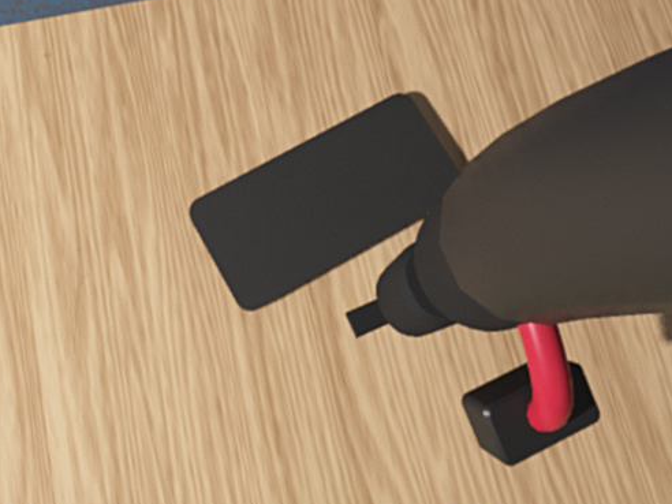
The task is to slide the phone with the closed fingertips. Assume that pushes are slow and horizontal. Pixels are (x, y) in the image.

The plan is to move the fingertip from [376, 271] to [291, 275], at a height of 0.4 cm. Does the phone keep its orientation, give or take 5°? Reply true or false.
false
